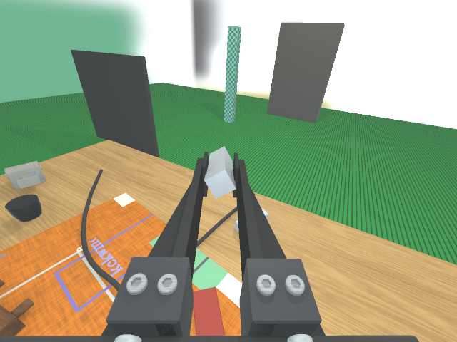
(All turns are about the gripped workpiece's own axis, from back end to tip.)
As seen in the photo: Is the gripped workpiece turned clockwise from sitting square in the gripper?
no
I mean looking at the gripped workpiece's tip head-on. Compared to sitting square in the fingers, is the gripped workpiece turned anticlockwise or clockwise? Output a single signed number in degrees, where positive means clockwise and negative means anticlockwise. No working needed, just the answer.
+30
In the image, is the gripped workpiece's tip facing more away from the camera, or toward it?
away
